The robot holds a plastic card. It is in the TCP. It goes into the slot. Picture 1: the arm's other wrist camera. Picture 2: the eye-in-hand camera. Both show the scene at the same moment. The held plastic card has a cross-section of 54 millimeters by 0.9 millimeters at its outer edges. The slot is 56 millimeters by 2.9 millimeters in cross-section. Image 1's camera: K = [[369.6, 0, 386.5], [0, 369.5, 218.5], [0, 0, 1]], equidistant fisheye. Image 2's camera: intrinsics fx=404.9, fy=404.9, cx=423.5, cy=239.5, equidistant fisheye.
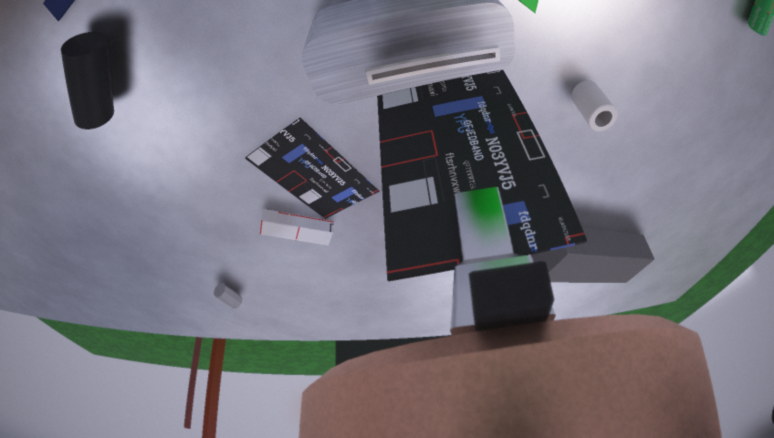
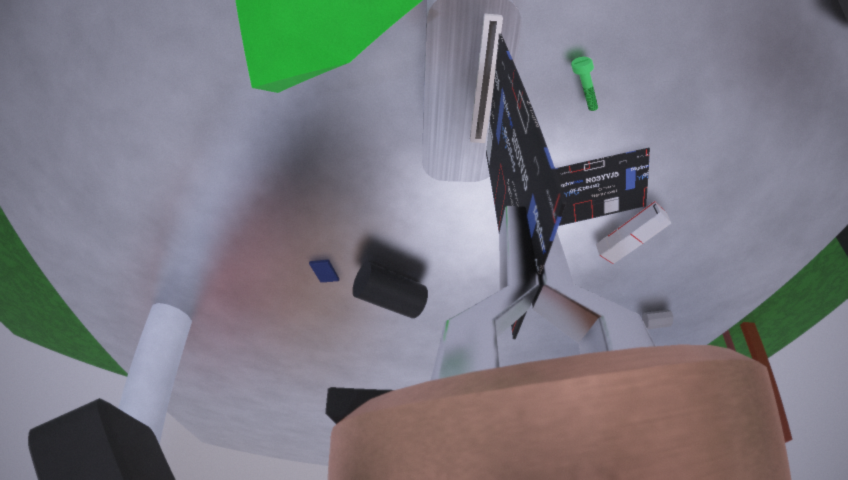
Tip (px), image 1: (440, 81)
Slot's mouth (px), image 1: (434, 64)
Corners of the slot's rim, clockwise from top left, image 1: (371, 74), (495, 52), (495, 57), (372, 80)
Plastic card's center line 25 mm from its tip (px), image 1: (451, 117)
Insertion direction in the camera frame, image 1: [-0.05, -0.79, 0.61]
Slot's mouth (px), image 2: (485, 84)
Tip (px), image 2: (493, 98)
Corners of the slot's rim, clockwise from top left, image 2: (489, 20), (497, 21), (481, 139), (475, 138)
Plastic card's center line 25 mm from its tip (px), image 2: (502, 134)
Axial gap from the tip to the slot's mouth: 12.8 mm
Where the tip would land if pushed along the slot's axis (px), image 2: (489, 83)
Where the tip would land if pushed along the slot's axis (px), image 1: (435, 67)
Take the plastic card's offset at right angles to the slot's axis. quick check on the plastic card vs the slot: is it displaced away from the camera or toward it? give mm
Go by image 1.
away from the camera, 1.5 mm
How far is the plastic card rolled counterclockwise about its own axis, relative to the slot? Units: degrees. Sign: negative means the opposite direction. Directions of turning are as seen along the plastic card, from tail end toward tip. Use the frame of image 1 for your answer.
2
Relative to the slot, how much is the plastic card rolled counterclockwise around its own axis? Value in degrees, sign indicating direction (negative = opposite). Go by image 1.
2
